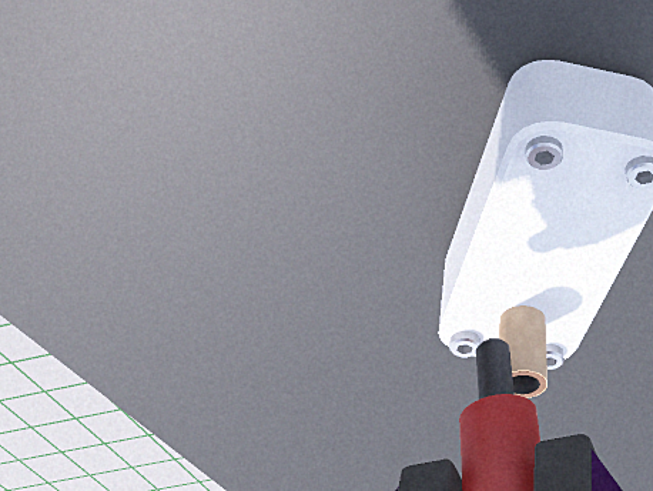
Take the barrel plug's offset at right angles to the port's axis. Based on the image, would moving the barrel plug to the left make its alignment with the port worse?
Yes
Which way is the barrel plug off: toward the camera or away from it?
Toward the camera, 14.6 mm.
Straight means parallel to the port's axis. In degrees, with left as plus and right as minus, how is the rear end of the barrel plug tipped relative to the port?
-6°
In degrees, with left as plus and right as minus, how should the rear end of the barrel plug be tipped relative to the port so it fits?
+6°
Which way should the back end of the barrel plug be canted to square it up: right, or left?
It should be canted left.
